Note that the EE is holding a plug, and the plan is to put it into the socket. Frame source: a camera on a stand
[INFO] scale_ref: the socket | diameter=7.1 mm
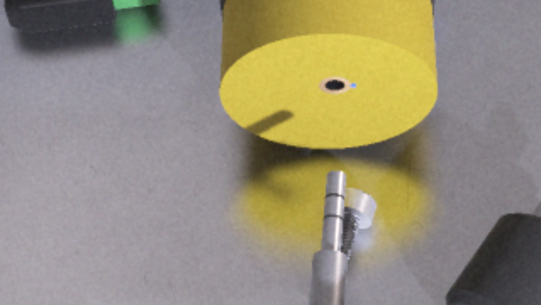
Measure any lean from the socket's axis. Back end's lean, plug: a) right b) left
b
